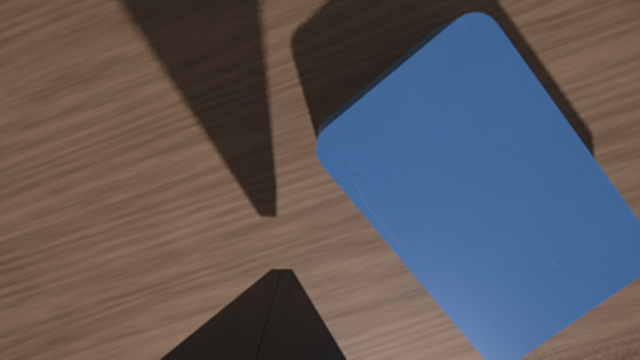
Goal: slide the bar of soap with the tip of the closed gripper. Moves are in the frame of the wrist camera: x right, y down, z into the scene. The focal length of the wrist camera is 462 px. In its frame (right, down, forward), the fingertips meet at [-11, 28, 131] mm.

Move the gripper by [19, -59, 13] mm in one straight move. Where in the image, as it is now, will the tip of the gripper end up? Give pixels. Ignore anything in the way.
[345, 83]

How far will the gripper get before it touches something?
About 28 mm

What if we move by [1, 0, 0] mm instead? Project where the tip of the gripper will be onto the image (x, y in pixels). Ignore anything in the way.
[285, 279]

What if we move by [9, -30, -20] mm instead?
[311, 173]
